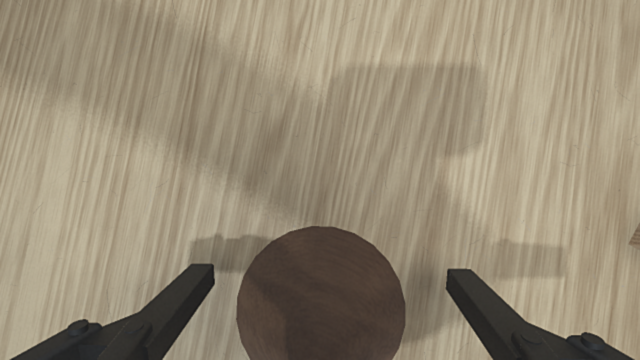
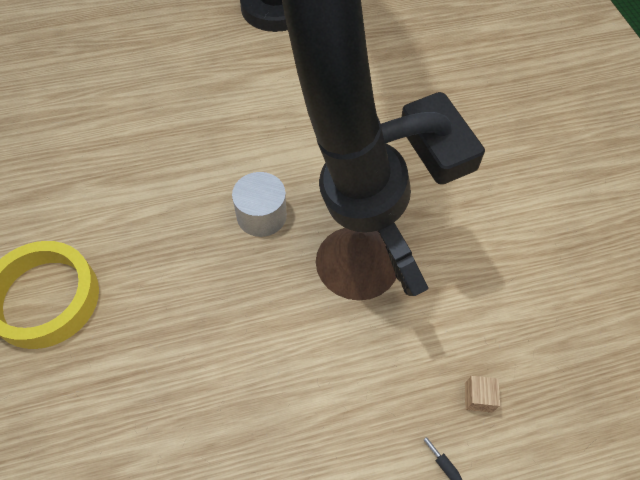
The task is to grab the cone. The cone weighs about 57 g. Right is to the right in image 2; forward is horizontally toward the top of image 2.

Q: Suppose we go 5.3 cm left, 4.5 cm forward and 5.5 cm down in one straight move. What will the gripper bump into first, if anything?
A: The cone
